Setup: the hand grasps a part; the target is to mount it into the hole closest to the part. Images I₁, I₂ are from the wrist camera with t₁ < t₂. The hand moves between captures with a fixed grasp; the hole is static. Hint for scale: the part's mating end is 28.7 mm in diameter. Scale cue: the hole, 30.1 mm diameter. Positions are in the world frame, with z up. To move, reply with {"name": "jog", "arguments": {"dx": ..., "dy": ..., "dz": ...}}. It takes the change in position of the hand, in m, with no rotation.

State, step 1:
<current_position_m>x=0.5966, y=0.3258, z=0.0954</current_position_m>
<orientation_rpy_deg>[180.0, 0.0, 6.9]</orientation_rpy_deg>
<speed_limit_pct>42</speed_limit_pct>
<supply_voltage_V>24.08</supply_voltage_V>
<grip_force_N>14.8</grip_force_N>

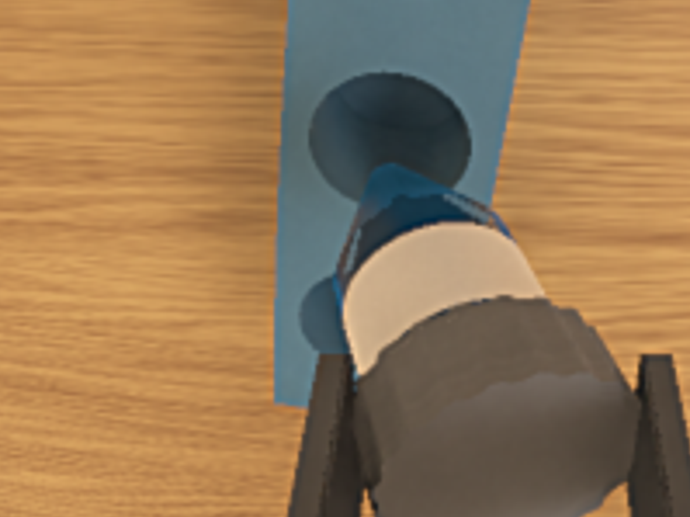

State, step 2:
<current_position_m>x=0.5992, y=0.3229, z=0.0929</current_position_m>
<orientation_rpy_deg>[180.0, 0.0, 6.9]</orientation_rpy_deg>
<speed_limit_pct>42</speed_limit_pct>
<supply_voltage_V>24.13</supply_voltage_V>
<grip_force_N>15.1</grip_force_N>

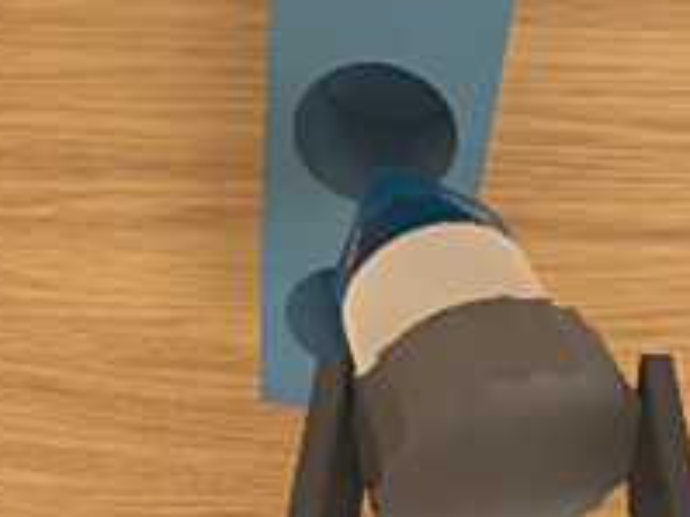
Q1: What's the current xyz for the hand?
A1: x=0.5992, y=0.3229, z=0.0929

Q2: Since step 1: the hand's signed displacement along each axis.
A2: x=0.0026, y=-0.0029, z=-0.0025

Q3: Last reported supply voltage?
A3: 24.13 V
